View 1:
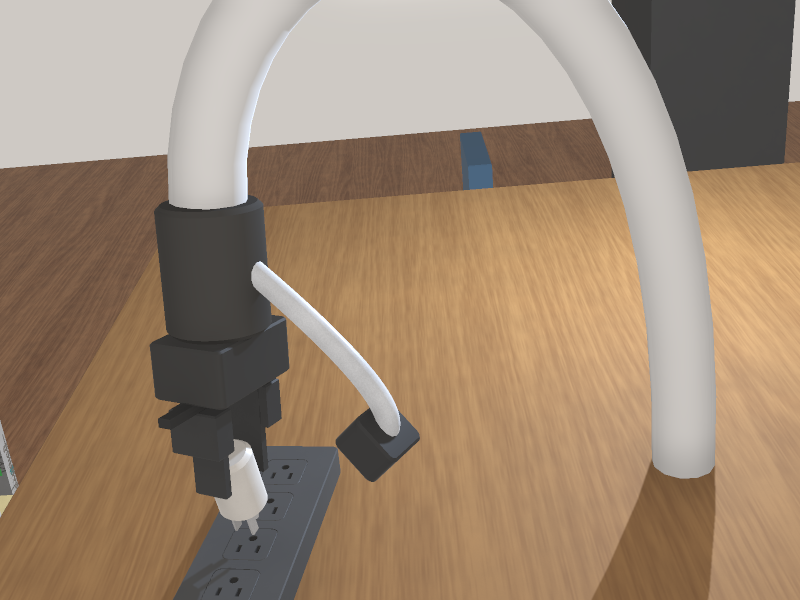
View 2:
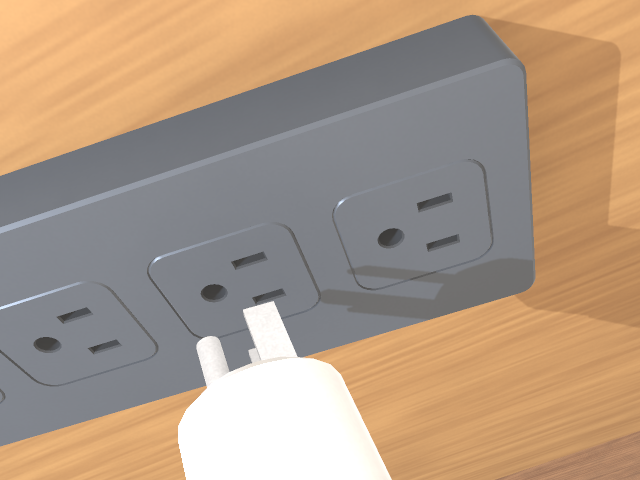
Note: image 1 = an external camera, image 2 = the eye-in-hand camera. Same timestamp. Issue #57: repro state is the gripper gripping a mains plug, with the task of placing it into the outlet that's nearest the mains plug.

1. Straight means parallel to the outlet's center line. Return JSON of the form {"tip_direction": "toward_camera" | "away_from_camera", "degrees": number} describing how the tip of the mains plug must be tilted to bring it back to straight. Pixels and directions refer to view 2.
{"tip_direction": "toward_camera", "degrees": 2}
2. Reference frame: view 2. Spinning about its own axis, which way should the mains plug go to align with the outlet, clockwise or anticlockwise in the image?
It should go anticlockwise.
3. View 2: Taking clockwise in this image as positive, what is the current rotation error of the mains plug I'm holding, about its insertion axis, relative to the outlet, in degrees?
+16°
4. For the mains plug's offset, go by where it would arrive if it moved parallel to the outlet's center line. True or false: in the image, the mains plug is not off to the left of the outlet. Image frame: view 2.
False
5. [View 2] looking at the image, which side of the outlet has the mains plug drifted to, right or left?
left
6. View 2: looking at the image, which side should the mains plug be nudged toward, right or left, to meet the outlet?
right
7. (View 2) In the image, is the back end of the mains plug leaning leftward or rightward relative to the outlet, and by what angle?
Rightward, 13°
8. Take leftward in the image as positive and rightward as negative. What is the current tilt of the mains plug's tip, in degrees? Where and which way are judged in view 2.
13°
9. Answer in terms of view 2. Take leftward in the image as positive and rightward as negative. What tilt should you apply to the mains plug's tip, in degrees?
-13°
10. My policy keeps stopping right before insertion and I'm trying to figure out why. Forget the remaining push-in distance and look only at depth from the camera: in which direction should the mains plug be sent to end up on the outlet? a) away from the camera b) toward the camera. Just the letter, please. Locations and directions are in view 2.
a
